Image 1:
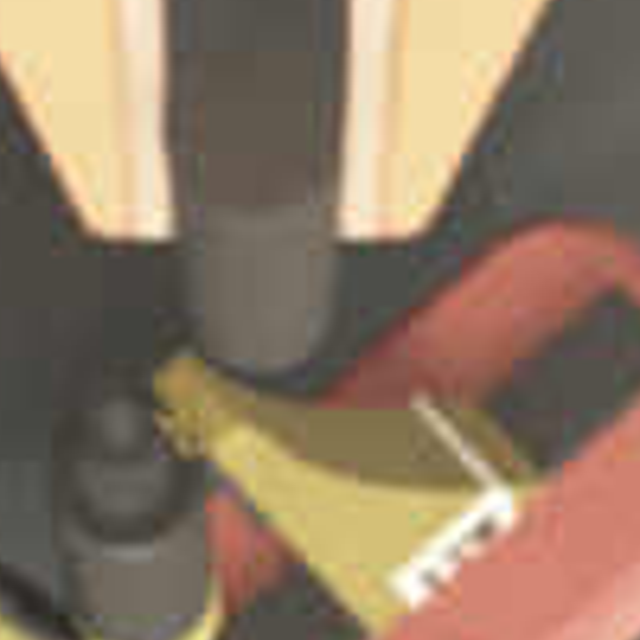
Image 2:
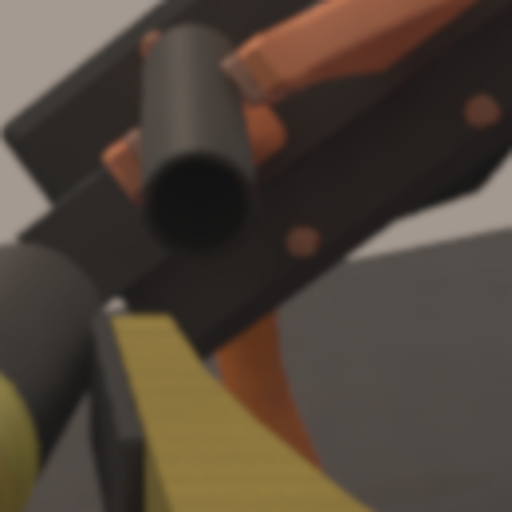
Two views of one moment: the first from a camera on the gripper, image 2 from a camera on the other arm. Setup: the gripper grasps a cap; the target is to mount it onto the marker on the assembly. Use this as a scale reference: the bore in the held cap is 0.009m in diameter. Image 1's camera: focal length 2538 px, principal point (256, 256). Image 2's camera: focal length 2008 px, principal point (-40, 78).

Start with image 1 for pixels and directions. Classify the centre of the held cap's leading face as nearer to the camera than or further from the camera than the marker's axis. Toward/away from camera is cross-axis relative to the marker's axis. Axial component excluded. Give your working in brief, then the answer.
Image 1: leading end at (259, 301), marker at (114, 392)
Image 2: leading end at (198, 205), marker at (62, 272)
Let g be the gap along the axis, d the offset away from image 1's camera, and s the offset to the right in image 1
s ≈ 11.7 mm
In image 1 it looks 5.3 mm out along the axis: 0.37 g + 0.93 d - 0.07 s = 5.3
In image 2 it looks 12.7 mm out along the axis: 0.29 g - 0.31 d + 0.91 s = 12.7
Solving: g = 9.9 mm, d = 2.6 mm
Answer: further

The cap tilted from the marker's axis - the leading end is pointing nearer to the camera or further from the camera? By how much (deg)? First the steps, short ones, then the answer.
If it were straight, the cap would be seen about 24° from end-on
It's seen about 13° from end-on
Its tail end leans 24 - 13 = 11° nearer to the camera, so its leading end points further from the camera
Answer: 11° further

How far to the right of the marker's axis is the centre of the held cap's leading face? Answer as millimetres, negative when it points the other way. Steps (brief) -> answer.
Leading end at (259, 301), marker at (114, 392)
Gap along the axis ≈ 10.1 mm
Pushed straight on, it lands at (259, 352)
Its miss has a component of 147.7 px to the right
Scale that way ≈ 12.59 px/mm
Offset = 147.7 / 12.59 = 11.7 mm
Answer: 11.7

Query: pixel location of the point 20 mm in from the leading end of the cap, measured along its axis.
(257, 235)

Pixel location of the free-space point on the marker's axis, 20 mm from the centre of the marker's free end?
(100, 290)

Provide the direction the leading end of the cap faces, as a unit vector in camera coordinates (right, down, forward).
[0.01, 0.24, 0.97]

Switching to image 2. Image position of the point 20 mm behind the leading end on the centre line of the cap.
(195, 141)

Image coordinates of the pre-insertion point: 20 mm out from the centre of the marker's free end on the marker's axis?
(97, 227)

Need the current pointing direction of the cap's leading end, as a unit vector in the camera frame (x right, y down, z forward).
[-0.10, 0.27, -0.96]

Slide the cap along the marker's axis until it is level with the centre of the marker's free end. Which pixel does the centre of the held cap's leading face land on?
(186, 228)

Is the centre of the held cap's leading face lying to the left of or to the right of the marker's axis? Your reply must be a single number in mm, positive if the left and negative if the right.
-11.1

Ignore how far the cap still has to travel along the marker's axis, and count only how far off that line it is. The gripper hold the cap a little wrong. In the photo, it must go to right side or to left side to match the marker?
Left side

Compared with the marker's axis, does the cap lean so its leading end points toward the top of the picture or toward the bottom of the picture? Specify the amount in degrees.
8° down
